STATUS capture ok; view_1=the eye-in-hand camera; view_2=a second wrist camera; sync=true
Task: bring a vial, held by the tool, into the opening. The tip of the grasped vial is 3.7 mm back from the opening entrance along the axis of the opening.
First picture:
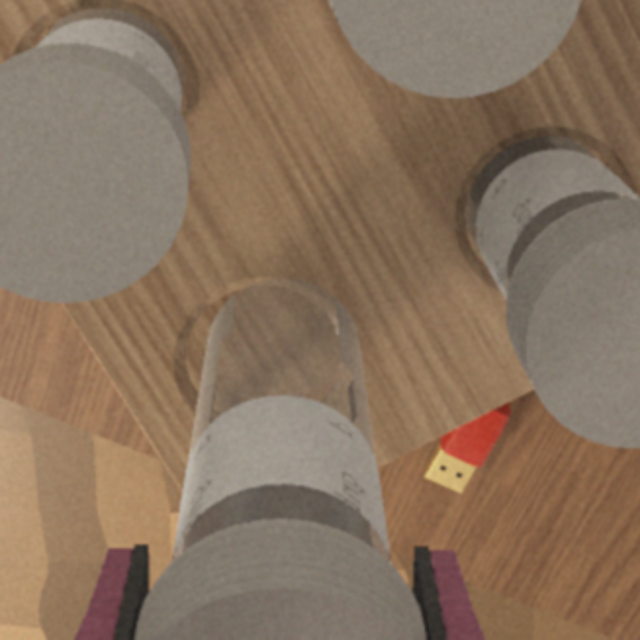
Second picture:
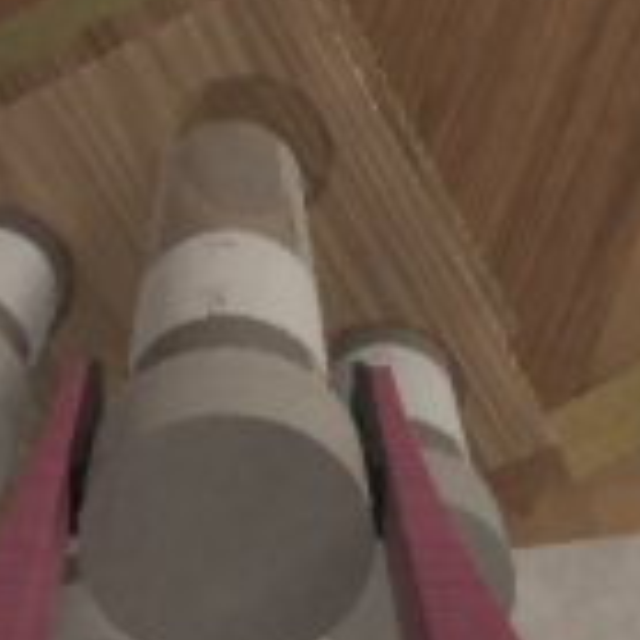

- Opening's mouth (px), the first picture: [264, 361]
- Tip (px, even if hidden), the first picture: [283, 348]
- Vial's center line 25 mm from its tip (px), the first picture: [282, 417]
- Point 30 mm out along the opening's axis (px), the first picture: [269, 451]
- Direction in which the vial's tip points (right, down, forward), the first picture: [0.00, -0.22, 0.97]
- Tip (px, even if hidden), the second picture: [229, 184]
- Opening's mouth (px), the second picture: [248, 155]
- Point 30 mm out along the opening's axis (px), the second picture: [241, 225]
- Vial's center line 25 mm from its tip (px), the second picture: [228, 250]
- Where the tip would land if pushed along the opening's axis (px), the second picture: [230, 176]
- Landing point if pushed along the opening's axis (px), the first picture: [282, 338]

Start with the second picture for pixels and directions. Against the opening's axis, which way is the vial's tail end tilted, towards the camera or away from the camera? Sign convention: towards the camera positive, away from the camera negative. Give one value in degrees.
-1

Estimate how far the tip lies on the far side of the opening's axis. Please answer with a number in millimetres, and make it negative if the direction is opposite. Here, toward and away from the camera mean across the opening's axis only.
4.5

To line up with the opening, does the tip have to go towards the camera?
Yes

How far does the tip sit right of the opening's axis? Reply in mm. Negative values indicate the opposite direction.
-2.7
